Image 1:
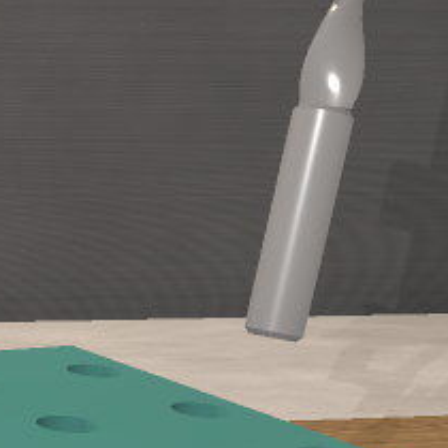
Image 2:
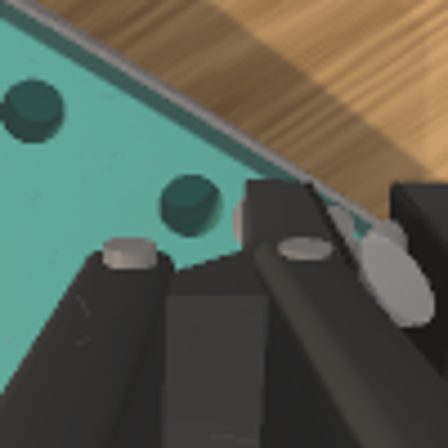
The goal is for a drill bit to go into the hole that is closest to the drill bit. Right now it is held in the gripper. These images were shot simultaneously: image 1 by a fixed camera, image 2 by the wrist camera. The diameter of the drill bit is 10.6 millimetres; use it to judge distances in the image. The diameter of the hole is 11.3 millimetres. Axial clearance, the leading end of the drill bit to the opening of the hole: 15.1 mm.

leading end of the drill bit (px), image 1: [272, 337]
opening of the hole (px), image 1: [201, 410]
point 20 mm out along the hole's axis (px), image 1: [216, 302]
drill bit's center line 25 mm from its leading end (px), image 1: [304, 196]
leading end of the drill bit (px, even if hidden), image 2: [263, 221]
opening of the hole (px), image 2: [191, 206]
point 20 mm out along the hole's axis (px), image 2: [198, 236]
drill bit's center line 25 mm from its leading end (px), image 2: [288, 232]
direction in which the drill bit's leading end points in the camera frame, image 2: [-0.02, -0.06, 1.00]
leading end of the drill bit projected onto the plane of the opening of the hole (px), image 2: [253, 199]
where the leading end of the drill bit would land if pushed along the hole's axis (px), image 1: [259, 419]
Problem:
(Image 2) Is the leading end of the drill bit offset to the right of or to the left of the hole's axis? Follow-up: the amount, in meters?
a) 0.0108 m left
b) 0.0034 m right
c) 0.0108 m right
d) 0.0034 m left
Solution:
c
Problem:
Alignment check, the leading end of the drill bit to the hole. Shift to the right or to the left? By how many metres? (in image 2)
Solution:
0.0108 m left
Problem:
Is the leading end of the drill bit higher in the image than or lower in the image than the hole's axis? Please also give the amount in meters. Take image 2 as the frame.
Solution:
0.0011 m higher
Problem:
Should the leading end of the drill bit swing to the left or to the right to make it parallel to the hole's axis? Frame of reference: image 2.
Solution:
right
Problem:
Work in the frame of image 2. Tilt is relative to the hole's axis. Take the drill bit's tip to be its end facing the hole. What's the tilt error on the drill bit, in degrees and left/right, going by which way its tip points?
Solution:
2° left
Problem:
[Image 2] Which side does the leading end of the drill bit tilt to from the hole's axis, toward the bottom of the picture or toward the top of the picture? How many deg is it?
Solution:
11° down
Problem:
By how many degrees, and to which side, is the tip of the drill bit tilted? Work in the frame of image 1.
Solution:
4° to the left
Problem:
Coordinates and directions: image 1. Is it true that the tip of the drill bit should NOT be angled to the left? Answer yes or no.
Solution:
yes
